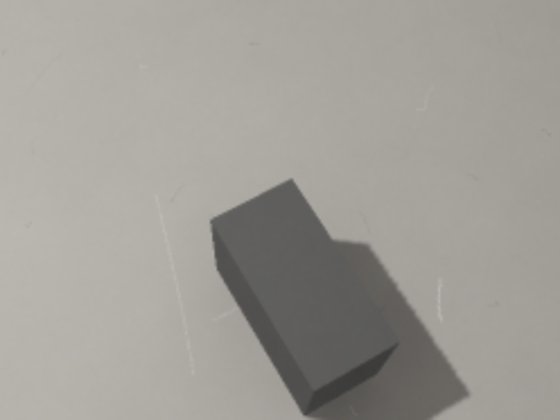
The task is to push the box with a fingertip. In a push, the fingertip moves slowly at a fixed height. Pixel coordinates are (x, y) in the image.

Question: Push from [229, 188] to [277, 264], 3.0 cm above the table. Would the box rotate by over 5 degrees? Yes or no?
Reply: No
